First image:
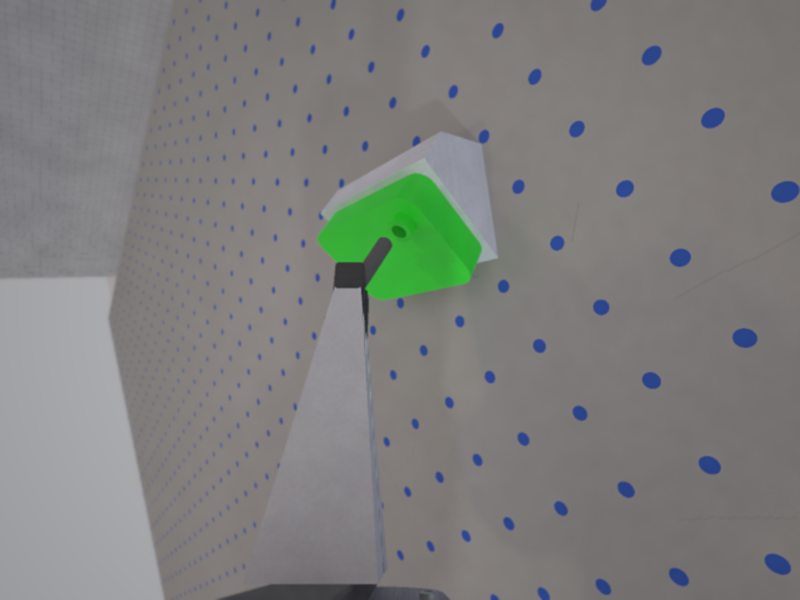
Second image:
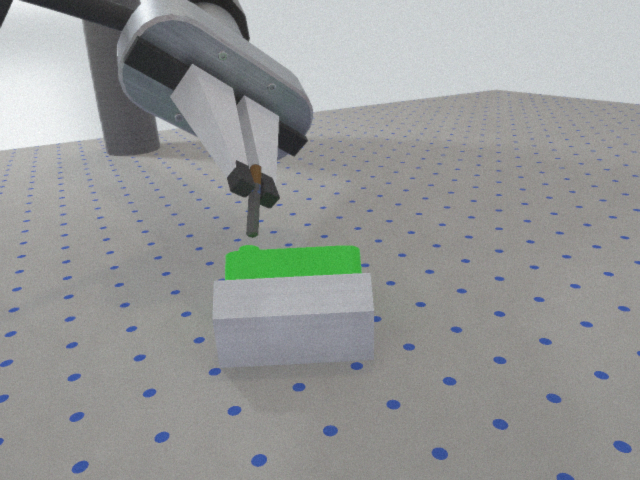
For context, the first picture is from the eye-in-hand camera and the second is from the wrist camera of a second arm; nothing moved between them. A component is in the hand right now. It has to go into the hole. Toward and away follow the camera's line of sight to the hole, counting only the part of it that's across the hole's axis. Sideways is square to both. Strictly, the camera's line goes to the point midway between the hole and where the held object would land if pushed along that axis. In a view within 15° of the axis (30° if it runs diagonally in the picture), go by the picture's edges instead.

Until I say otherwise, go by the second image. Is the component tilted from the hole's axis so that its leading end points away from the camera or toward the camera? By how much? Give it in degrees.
Away, 1°

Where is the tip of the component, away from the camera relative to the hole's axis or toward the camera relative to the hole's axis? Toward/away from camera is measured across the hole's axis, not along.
Toward

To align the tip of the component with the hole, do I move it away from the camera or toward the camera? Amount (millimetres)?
Away, 1.7 mm

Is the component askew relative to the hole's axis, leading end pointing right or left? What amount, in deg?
Left, 3°

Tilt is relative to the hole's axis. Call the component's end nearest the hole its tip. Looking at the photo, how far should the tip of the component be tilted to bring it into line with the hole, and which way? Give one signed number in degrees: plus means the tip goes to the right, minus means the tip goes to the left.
3°
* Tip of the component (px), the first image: [386, 241]
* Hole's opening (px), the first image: [399, 231]
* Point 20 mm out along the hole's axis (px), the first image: [373, 273]
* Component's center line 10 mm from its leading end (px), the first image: [372, 261]
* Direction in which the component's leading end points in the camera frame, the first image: [0.44, -0.76, 0.47]
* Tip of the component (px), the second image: [252, 236]
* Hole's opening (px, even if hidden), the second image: [249, 249]
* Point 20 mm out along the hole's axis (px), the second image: [249, 209]
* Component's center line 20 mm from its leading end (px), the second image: [254, 196]
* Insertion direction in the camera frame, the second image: [0.05, 0.92, -0.39]
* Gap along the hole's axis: 5.6 mm
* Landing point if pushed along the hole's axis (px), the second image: [252, 247]
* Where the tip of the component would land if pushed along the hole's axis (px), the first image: [393, 230]
